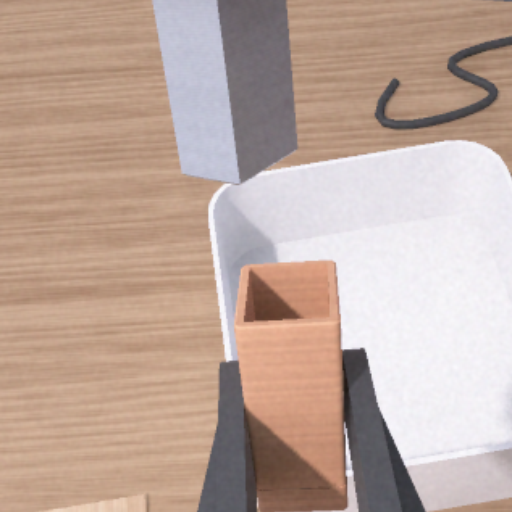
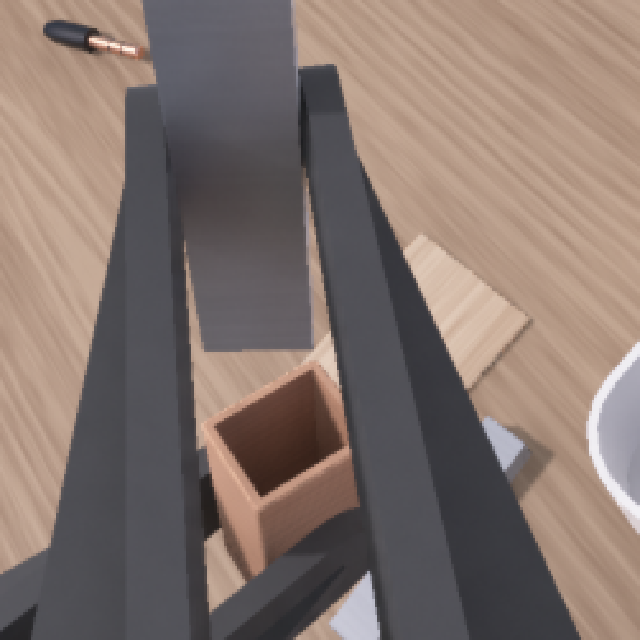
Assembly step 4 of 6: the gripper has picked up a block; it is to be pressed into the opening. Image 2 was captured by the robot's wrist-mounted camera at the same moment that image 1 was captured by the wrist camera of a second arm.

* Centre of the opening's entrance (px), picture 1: (287, 291)
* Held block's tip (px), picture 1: (241, 163)
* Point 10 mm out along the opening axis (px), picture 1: (283, 236)
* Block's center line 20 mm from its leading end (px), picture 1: (223, 21)
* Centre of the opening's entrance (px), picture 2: (287, 430)
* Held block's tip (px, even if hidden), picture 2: (259, 320)
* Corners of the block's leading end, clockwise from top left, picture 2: (211, 292), (309, 290), (309, 349), (207, 350)
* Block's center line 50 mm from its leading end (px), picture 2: (228, 57)
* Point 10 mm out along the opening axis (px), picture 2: (284, 395)
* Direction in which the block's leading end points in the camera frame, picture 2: [0.09, 0.72, 0.69]
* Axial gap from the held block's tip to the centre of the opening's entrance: 22.5 mm
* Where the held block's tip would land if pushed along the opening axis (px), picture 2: (268, 404)
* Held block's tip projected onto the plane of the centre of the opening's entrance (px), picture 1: (256, 292)
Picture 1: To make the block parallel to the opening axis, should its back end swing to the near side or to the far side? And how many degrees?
0°
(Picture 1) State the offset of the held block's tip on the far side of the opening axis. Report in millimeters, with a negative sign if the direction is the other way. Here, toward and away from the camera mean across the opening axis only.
0.5
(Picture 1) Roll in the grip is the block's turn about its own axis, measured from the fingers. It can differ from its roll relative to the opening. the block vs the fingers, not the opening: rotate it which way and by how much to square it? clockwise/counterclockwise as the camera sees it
counterclockwise, 7°
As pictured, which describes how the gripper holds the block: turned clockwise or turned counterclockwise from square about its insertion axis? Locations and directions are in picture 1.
It's held turned clockwise from square.
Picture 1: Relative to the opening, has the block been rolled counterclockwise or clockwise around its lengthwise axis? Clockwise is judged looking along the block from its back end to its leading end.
Clockwise
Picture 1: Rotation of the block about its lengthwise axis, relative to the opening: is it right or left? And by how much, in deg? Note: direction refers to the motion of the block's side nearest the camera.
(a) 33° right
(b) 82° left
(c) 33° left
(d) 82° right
c
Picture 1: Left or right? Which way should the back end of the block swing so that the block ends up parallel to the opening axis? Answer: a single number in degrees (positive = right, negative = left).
1
